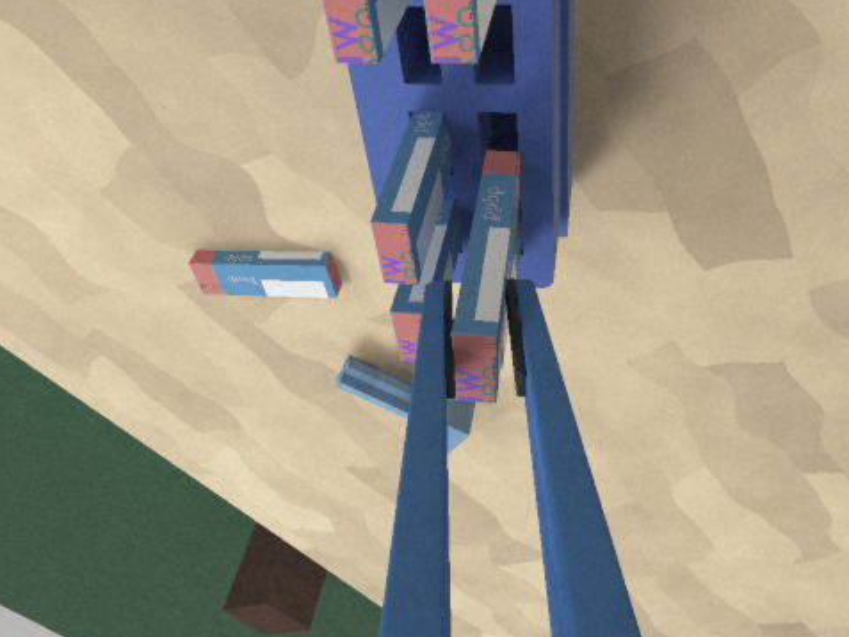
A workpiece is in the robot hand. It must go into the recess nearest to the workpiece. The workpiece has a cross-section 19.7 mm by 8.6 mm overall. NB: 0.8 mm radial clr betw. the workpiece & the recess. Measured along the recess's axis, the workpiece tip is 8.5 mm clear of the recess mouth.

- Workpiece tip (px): (502, 182)
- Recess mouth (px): (499, 146)
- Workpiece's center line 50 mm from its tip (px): (482, 313)
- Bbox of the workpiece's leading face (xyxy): [486, 149, 519, 212]
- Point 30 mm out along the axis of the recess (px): (483, 218)
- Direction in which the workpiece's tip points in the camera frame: [0.15, -0.61, 0.78]
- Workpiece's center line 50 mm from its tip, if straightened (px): (474, 323)
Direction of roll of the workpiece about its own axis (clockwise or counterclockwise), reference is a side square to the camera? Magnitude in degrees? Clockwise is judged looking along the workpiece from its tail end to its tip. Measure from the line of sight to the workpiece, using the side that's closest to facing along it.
Counterclockwise, 7°
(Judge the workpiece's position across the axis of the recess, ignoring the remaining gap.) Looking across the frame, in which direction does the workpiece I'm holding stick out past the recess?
To the right.
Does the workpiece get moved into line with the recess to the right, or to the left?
left
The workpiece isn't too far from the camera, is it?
Yes, it is.
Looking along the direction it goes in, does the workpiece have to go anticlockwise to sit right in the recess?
Yes
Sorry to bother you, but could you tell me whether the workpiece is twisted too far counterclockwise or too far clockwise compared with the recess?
Clockwise
